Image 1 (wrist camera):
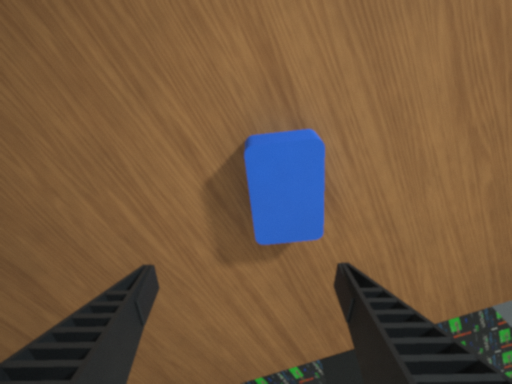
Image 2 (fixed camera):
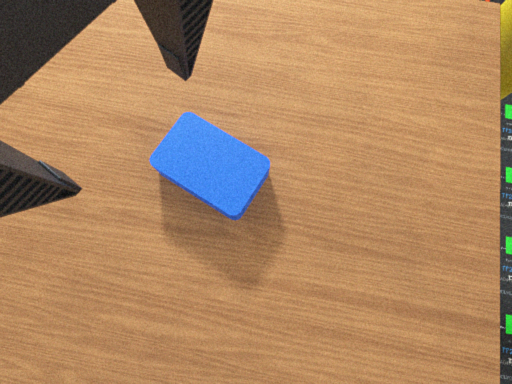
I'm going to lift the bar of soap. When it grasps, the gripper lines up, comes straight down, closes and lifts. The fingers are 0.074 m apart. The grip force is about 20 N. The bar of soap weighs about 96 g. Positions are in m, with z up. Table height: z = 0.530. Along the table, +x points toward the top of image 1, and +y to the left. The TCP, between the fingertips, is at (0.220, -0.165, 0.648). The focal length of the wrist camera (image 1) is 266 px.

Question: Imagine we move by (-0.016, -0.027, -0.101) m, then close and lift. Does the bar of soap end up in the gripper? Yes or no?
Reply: Yes

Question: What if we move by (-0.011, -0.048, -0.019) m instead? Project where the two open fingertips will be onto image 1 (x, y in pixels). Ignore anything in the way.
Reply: (270, 262) and (416, 261)
